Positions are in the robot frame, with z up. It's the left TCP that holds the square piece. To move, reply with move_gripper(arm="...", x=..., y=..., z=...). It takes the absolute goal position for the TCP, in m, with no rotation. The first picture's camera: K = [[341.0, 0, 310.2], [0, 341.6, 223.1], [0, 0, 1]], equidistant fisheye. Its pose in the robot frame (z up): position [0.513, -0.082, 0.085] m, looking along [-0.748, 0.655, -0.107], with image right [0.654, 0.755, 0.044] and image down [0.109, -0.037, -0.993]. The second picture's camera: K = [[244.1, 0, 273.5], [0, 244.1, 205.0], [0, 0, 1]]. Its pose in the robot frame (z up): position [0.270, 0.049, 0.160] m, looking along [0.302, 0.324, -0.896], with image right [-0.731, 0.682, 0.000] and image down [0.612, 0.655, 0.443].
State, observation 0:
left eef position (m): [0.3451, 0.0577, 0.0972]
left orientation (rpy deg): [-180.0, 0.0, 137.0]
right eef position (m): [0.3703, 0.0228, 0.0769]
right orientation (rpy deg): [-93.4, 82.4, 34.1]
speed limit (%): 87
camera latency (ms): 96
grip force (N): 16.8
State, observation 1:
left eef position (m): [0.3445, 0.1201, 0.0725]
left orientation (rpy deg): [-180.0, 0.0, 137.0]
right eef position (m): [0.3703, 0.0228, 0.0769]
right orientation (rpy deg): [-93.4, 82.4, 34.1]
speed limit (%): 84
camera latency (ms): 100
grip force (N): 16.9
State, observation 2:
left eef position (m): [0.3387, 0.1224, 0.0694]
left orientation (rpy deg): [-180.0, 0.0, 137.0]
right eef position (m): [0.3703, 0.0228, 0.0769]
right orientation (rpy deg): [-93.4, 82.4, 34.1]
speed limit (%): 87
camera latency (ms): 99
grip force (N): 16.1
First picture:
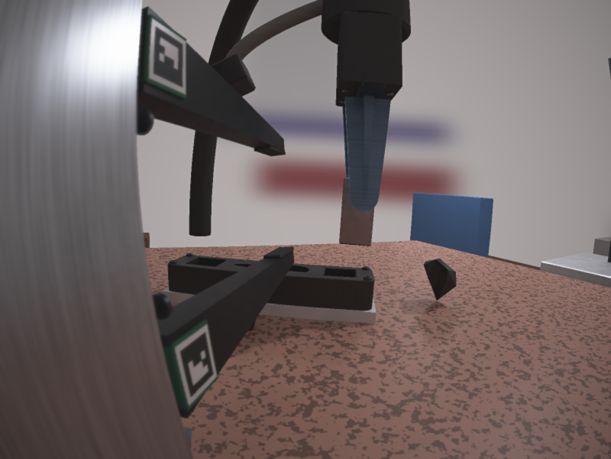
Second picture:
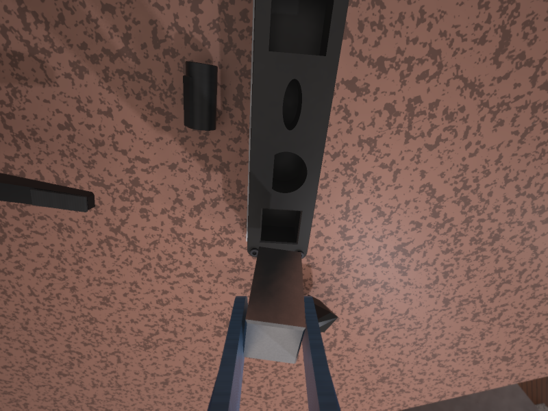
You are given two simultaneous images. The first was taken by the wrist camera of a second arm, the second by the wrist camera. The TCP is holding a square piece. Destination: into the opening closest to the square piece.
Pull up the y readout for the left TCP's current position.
0.1224 m

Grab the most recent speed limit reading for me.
87%
